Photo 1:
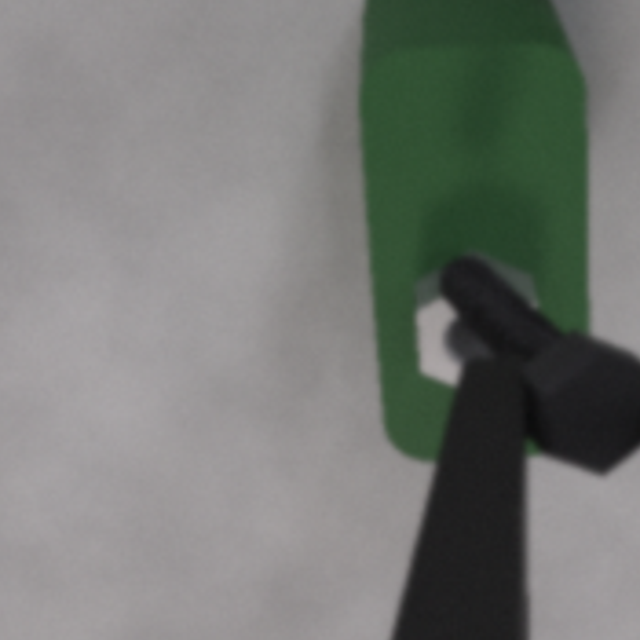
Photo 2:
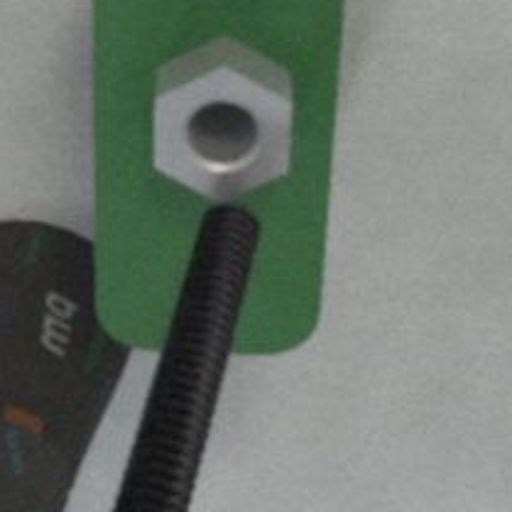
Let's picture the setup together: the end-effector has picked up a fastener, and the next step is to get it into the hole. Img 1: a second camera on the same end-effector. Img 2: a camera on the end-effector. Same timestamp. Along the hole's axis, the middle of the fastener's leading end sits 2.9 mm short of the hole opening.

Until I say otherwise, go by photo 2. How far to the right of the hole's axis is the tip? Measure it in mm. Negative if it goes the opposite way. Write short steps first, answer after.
Tip at (232, 222), hole at (222, 136)
Gap along the axis ≈ 2.9 mm
Pushed straight in, it lands at (232, 210)
Its miss has a component of 10.7 px right
Scale that way ≈ 7.78 px/mm
Offset = 10.7 / 7.78 = 1.4 mm
Answer: 1.4

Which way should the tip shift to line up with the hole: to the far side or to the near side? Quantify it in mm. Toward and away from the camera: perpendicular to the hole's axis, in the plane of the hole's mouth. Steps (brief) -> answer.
Photo 2: tip at (232, 222), hole at (222, 136)
Photo 1: tip at (465, 281), hole at (479, 339)
Let g be the gap along the axis, d the offset away from photo 2's camera, and s the offset to the right in photo 2
s ≈ 1.4 mm
In photo 2 it looks 11.0 mm out along the axis: 0.48 g + 0.87 d - 0.01 s = 11.0
In photo 1 it looks -8.1 mm out along the axis: 0.5 g - 0.86 d - 0.05 s = -8.1
Solving: g = 2.9 mm, d = 11.0 mm
Answer: 11.0 mm to the near side

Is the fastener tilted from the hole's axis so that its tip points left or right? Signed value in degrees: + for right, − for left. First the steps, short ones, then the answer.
Tip at (232, 222)
30 mm back along its center line: (179, 408)
If it were straight, that would be at (232, 371)
The difference has a component of 52.7 px left
At about 9.06 px/mm, that's 52.7 / 9.06 = 5.8 mm
Its rear end leans asin(5.8 / 30) = 11° that way, so its tip points right
Answer: 11

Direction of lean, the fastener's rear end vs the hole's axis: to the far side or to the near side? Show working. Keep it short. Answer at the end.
Tip at (232, 222)
30 mm back along its center line: (179, 408)
If it were straight, that would be at (232, 371)
The difference has a component of 45.6 px to the far side
At about 7.2 px/mm, that's 45.6 / 7.2 = 6.3 mm
Its rear end leans asin(6.3 / 30) = 12° that way, so its tip points to the near side
Answer: Far side
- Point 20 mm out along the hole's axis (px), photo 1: (490, 413)
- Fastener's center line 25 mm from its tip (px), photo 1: (514, 330)
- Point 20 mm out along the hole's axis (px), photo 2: (220, 221)
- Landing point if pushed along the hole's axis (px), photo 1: (463, 272)
